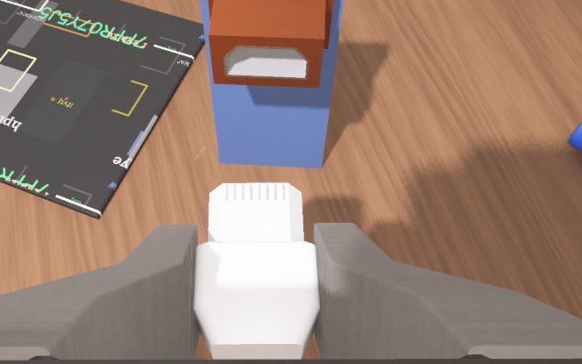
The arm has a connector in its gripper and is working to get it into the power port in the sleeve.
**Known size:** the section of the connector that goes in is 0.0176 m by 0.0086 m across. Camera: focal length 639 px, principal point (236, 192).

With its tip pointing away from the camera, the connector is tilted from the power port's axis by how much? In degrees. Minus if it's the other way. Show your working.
If it were straight, the connector would be seen about 60° from end-on
It's seen about 59° from end-on
Its rear end leans 60 - 59 = 1° nearer to the camera, so its tip points further from the camera
Final answer: 1
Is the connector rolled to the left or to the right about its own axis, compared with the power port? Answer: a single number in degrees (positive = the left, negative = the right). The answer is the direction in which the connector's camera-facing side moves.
-1
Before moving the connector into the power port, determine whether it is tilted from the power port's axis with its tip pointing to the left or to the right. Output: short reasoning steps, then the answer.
Tip at (255, 194)
30 mm back along its center line: (256, 347)
If it were straight, that would be at (242, 346)
The difference has a component of 14.7 px to the right
At about 5.92 px/mm, that's 14.7 / 5.92 = 2.5 mm
Its rear end leans asin(2.5 / 30) = 5° that way, so its tip points to the left
Final answer: left
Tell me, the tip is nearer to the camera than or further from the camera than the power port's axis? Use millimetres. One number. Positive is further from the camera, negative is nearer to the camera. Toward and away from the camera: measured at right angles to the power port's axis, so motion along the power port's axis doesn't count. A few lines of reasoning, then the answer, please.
Tip at (255, 194), power port at (266, 62)
Gap along the axis ≈ 37.7 mm
Pushed straight in, it lands at (268, 48)
Its miss has a component of 14.7 px nearer to the camera
Scale that way ≈ 3.07 px/mm
Offset = 14.7 / 3.07 = 4.8 mm
Final answer: -4.8
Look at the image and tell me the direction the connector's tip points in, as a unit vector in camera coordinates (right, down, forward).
[0.01, -0.86, 0.51]
